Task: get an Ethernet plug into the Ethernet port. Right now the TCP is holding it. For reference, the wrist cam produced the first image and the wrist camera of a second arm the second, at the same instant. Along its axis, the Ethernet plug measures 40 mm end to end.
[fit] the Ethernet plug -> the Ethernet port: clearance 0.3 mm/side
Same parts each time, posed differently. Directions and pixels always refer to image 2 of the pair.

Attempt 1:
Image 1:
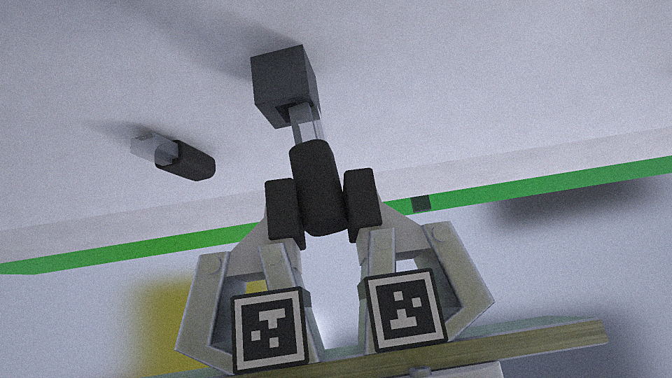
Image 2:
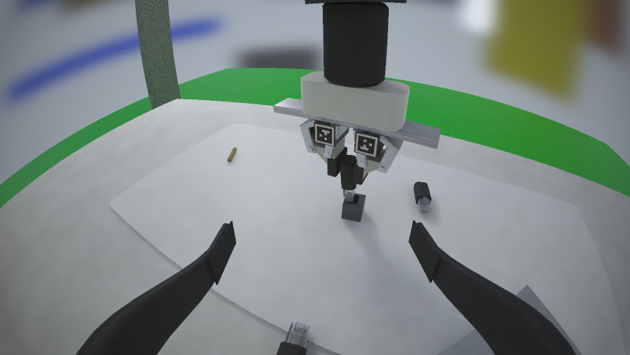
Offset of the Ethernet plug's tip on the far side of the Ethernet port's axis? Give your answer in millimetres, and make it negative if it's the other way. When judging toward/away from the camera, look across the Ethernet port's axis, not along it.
0.3
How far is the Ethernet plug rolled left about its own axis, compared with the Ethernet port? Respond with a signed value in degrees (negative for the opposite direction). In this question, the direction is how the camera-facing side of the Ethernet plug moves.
-1
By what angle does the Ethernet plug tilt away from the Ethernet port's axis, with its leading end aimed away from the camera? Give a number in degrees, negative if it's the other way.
6
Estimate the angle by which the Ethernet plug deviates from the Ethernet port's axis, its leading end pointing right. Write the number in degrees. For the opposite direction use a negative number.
6

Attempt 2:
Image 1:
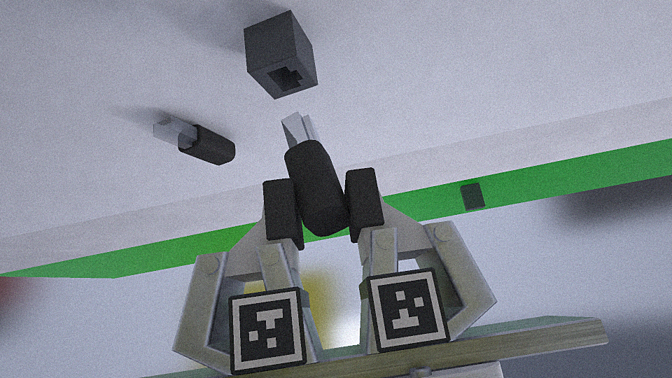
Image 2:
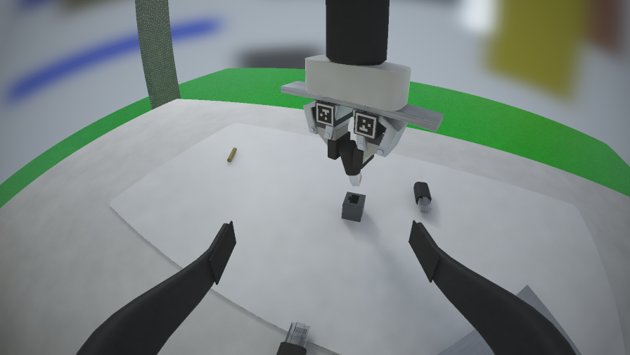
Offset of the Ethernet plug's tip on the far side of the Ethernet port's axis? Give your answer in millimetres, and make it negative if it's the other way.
5.7
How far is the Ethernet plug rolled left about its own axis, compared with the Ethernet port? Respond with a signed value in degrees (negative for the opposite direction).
1
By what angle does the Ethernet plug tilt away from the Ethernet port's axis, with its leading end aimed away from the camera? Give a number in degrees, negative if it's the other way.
12
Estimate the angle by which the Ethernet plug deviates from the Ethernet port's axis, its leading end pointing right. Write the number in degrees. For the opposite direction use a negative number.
15

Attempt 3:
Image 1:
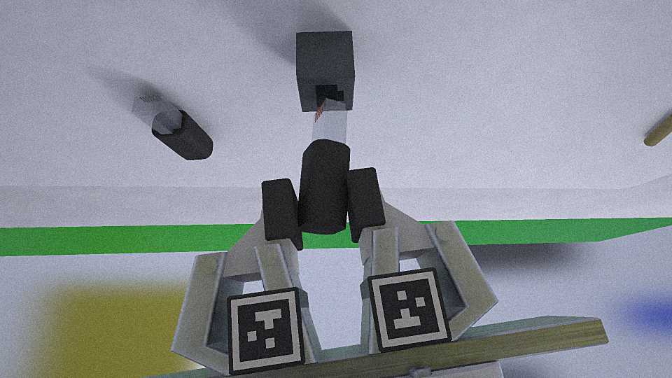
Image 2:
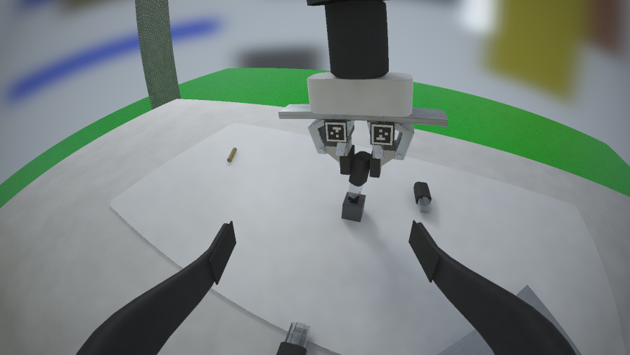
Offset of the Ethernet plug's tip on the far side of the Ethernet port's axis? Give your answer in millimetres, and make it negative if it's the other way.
1.4
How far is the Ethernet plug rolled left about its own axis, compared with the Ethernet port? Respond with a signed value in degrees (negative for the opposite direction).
23
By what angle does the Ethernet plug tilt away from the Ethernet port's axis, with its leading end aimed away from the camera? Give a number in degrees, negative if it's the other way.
1
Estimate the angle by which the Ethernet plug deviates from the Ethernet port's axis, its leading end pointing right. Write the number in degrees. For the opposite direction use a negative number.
-6

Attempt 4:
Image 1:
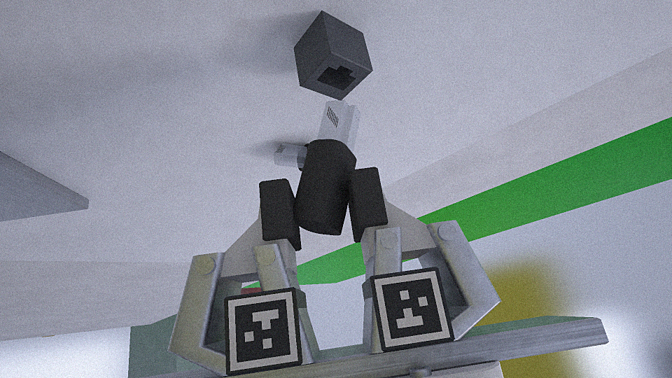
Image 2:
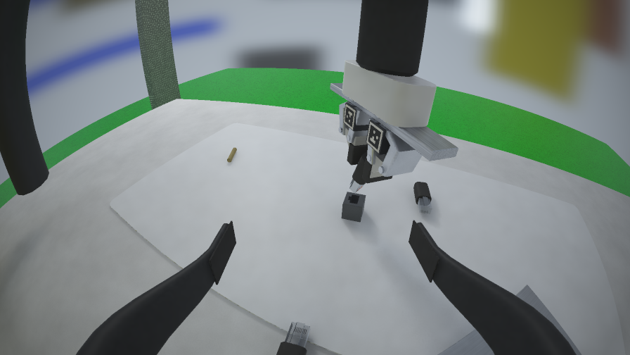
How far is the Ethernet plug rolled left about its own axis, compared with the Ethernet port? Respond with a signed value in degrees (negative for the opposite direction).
27
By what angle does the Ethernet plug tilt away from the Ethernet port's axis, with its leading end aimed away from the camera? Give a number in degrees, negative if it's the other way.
17
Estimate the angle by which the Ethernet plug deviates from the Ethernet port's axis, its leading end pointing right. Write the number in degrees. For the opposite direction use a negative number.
-13

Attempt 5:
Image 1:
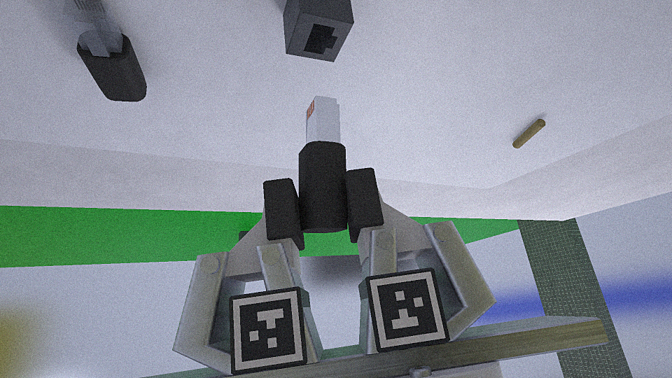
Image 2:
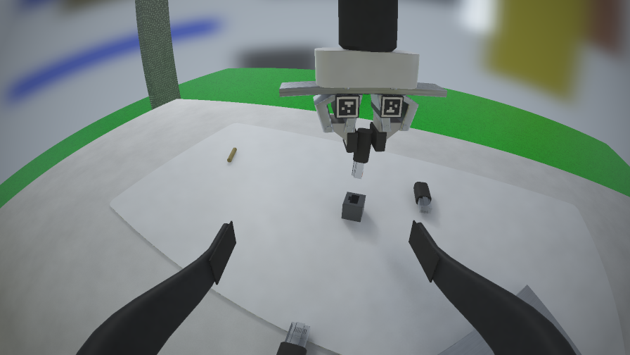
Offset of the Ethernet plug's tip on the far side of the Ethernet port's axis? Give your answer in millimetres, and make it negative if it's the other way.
4.0
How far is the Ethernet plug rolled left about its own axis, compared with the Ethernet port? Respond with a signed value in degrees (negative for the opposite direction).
-1
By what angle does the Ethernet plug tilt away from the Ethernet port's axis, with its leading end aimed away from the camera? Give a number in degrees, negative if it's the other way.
-8
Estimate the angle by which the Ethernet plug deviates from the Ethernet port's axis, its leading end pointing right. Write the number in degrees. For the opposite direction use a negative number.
-3

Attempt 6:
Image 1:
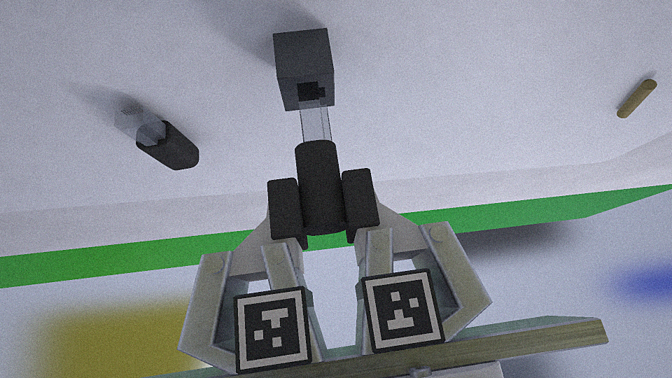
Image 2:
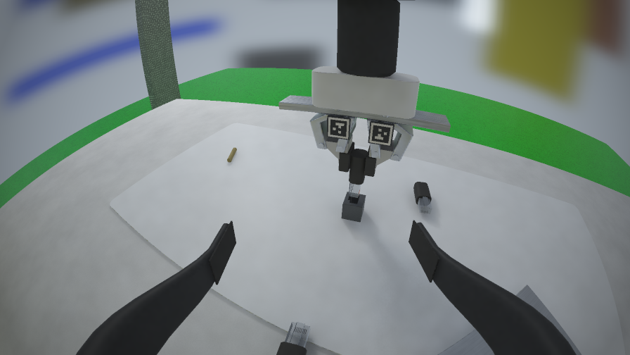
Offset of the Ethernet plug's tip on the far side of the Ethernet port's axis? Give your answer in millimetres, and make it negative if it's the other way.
0.0
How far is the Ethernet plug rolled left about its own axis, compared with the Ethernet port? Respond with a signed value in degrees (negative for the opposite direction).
0
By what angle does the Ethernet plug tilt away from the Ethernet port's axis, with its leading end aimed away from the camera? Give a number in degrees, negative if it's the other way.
0
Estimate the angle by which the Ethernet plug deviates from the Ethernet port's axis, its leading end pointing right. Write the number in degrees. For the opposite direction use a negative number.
0
